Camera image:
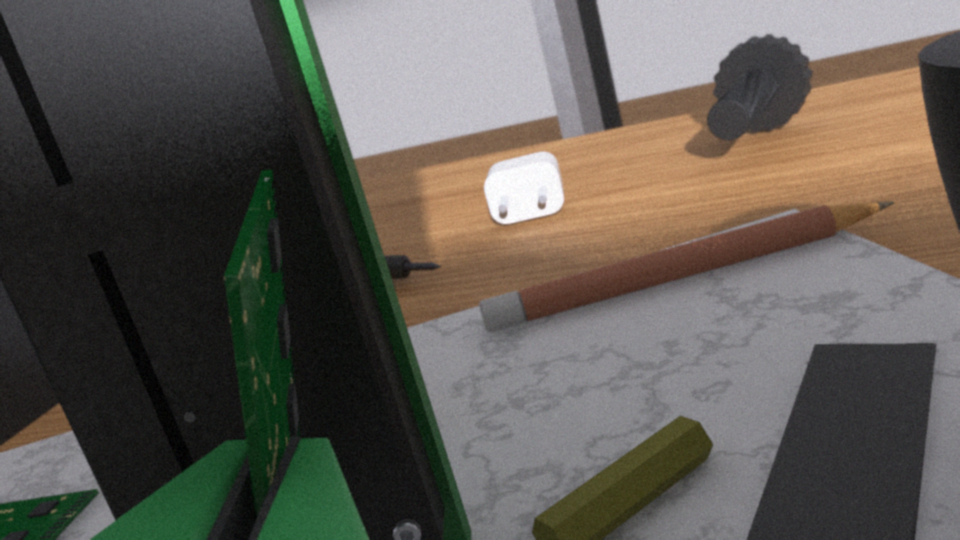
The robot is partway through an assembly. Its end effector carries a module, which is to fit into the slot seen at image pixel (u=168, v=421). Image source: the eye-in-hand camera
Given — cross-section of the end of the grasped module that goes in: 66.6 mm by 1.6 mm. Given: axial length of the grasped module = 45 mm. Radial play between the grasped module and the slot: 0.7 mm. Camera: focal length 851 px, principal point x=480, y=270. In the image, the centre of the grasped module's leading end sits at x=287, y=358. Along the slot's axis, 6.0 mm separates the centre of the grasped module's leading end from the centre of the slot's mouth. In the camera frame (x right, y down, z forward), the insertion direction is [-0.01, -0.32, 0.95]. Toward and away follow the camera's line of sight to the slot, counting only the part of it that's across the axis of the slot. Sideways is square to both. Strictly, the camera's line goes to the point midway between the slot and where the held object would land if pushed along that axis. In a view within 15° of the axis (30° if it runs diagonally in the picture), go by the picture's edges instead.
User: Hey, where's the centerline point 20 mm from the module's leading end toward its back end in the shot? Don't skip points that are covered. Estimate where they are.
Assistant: x=279, y=419

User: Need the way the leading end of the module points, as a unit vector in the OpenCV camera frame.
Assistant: [-0.14, -0.36, 0.92]

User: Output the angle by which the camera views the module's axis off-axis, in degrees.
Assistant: 27.3

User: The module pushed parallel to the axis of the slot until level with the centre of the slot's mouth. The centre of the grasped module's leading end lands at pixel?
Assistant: x=294, y=344

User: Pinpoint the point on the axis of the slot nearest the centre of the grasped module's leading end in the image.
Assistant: x=156, y=438

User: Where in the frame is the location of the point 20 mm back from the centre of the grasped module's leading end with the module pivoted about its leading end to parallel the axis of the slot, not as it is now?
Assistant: x=260, y=414

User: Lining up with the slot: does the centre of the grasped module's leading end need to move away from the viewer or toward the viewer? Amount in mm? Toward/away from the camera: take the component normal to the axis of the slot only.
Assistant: 26 mm away

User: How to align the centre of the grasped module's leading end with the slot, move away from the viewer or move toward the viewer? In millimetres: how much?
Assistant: 26 mm away

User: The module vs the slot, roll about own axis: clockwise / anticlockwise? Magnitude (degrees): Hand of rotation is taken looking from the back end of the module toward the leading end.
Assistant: 13.8 degrees clockwise

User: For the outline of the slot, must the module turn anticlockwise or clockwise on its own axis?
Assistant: anticlockwise

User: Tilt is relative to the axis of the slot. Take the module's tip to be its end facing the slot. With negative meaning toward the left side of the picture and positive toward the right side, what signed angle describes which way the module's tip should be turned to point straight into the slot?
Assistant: +8.2°

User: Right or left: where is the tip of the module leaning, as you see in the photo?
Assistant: left
